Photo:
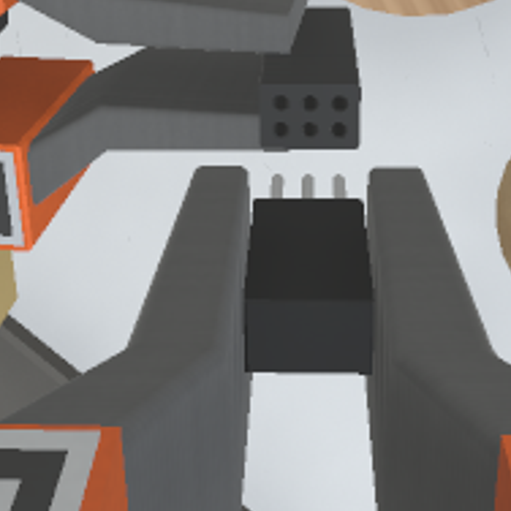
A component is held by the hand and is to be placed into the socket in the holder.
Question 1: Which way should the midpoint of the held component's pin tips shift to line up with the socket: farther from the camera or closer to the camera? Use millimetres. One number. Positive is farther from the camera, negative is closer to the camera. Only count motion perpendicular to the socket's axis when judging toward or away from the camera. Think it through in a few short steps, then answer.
Tip at [308, 192], socket at [309, 117]
Gap along the axis ≈ 7.2 mm
Pushed straight in, it lands at [308, 162]
Its miss has a component of 45.4 px farther from the camera
Scale that way ≈ 7.37 px/mm
Offset = 45.4 / 7.37 = 6.2 mm
Answer: -6.2
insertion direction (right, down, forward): [0.05, -0.35, 0.93]
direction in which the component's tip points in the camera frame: [0.05, -0.35, 0.93]
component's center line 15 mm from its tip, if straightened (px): [308, 271]
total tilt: 0 degrees
